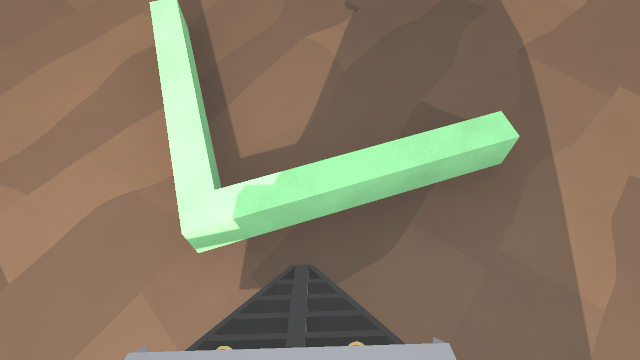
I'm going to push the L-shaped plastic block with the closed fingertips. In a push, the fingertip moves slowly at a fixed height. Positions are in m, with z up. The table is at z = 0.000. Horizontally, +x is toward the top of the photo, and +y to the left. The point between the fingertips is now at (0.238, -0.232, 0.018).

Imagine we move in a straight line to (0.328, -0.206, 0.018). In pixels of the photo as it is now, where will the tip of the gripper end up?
(258, 111)

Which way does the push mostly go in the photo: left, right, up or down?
up

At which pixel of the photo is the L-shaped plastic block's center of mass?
(265, 136)

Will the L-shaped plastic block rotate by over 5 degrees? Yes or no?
No
